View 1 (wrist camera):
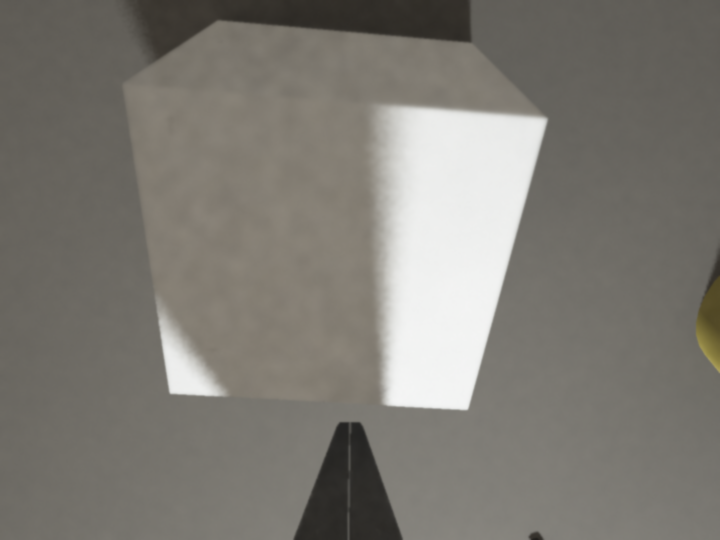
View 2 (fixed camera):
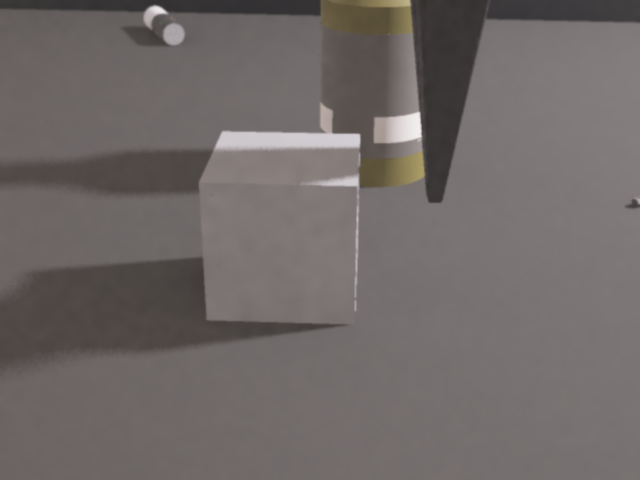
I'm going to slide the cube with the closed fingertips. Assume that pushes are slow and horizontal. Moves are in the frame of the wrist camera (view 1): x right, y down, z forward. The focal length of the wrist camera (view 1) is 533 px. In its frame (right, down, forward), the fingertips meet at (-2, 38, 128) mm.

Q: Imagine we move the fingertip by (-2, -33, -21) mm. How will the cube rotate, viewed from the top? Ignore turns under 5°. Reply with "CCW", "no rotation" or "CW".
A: no rotation
